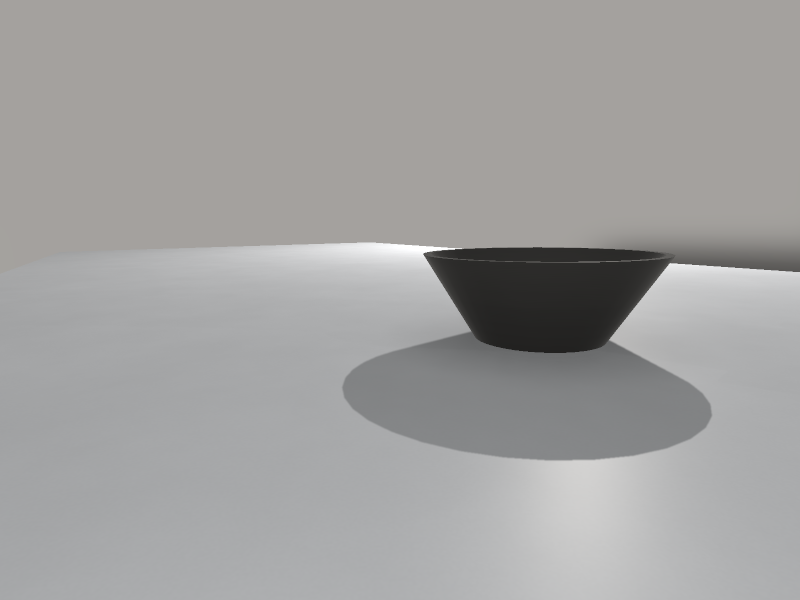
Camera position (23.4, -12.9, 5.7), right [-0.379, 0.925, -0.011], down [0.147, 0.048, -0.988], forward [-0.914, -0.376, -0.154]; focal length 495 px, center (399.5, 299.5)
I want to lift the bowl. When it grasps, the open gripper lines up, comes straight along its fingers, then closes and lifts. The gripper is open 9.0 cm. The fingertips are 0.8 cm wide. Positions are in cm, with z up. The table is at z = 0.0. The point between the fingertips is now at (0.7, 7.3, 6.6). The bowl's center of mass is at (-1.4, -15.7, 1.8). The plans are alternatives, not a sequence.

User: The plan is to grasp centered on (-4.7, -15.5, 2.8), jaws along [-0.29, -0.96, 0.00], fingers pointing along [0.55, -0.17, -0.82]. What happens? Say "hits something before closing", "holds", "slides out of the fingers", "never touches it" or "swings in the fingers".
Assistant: hits something before closing

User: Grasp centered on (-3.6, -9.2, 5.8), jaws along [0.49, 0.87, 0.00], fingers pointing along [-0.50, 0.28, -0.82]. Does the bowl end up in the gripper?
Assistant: No

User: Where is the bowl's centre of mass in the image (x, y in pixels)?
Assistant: (539, 300)
